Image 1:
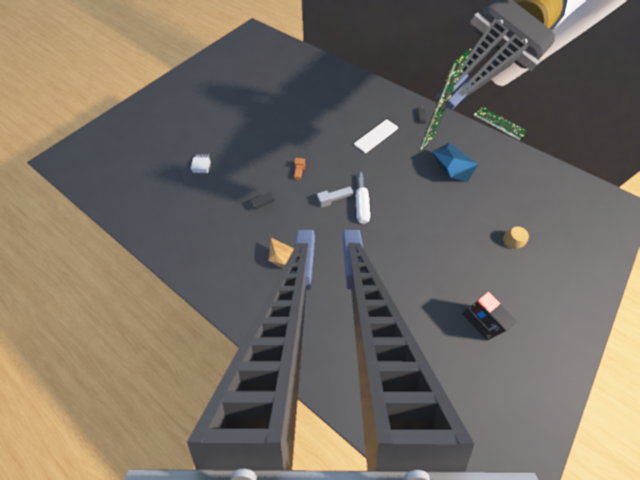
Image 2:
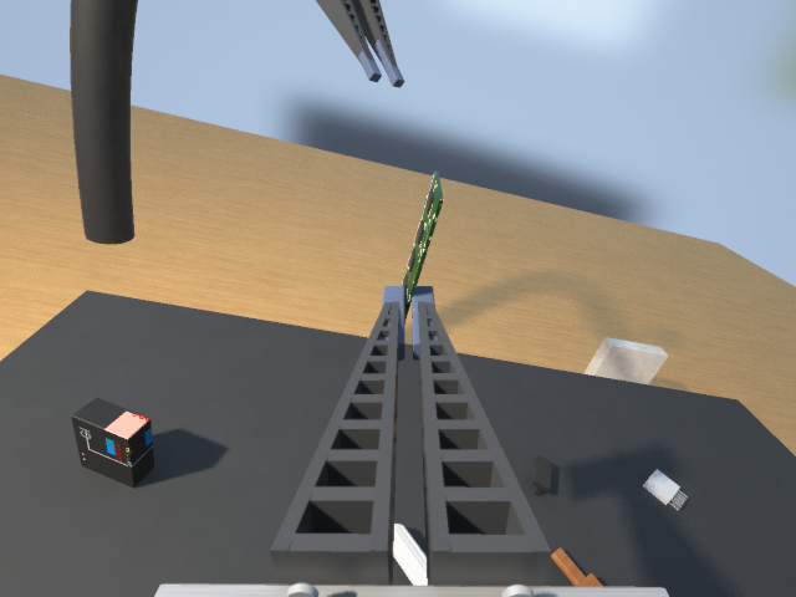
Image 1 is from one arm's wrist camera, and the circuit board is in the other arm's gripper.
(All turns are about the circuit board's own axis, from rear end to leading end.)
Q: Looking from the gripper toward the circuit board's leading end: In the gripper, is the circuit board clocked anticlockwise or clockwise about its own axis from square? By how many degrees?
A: 14 deg clockwise

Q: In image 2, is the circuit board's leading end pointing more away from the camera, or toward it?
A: Away
